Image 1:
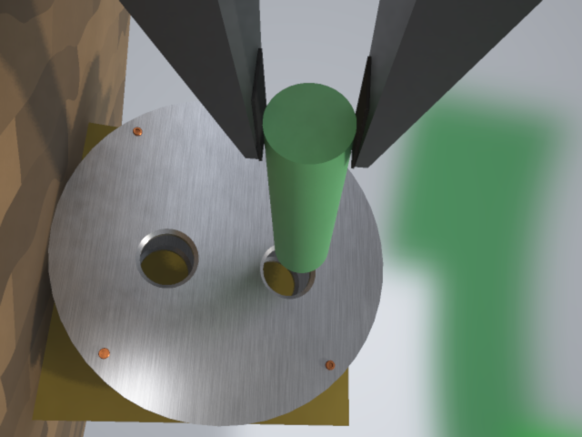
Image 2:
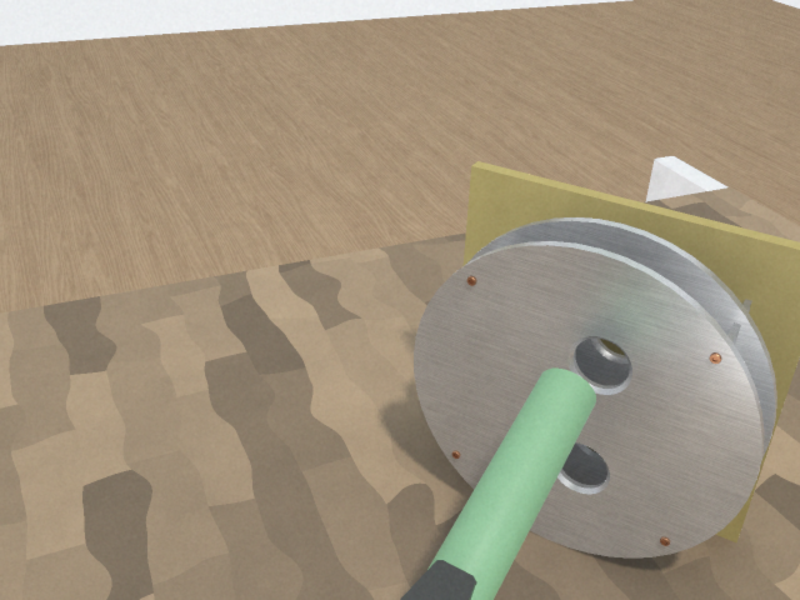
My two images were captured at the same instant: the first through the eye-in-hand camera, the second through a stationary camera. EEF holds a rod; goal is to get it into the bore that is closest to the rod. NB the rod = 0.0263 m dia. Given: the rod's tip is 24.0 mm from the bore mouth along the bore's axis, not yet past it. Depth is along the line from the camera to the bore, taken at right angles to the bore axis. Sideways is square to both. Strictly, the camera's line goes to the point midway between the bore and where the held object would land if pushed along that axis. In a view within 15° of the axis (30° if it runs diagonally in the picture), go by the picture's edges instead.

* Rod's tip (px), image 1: (301, 246)
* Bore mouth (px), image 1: (288, 270)
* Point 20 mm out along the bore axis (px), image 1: (299, 260)
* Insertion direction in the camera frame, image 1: [-0.29, 0.33, 0.90]
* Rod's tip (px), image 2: (567, 389)
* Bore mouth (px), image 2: (599, 365)
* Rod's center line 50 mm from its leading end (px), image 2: (518, 478)
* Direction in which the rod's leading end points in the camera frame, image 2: [0.50, -0.66, 0.56]
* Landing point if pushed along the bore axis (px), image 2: (587, 362)
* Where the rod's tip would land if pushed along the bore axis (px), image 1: (287, 259)
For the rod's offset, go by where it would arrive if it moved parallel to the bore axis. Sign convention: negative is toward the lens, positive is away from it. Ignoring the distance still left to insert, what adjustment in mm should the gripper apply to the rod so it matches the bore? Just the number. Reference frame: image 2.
-2.4
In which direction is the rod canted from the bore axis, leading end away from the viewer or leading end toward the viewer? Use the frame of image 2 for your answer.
Toward
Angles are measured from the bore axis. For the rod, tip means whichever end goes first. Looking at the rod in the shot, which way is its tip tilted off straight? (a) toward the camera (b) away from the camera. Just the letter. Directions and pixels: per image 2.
a
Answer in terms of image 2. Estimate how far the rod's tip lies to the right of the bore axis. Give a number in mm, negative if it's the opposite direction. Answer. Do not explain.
-5.3
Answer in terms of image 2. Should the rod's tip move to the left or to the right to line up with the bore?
Right
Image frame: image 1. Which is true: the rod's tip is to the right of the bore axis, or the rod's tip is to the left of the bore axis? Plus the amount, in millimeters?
Left, 0.3 mm
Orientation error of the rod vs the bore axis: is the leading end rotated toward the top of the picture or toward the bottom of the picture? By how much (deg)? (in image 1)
Down, 1°
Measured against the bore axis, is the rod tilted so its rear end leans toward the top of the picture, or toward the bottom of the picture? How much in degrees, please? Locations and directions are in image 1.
Up, 1°
